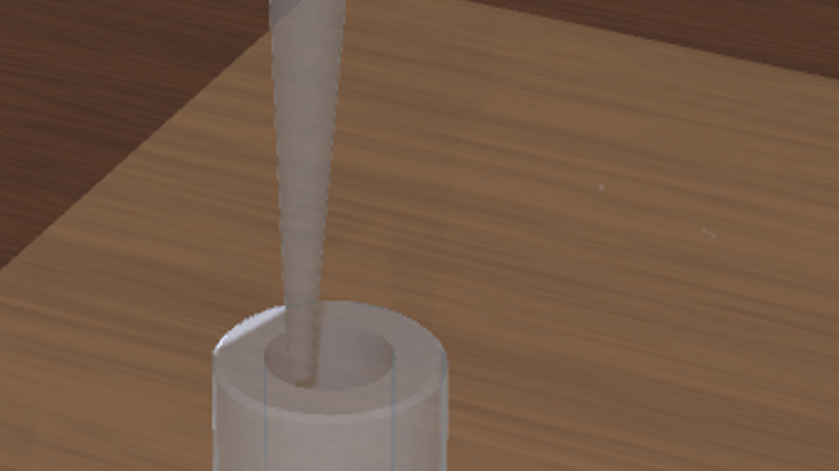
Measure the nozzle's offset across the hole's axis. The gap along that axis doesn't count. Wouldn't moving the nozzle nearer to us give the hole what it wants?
No

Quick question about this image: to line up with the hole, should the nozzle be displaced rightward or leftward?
It should be displaced rightward.

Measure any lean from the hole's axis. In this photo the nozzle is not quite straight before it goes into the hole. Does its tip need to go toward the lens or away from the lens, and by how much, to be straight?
Away from the lens, 1.7°

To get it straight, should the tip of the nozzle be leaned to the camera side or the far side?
Lean it 1.7° to the far side.

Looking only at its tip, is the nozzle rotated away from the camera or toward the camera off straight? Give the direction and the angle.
Toward the camera, 1.7°
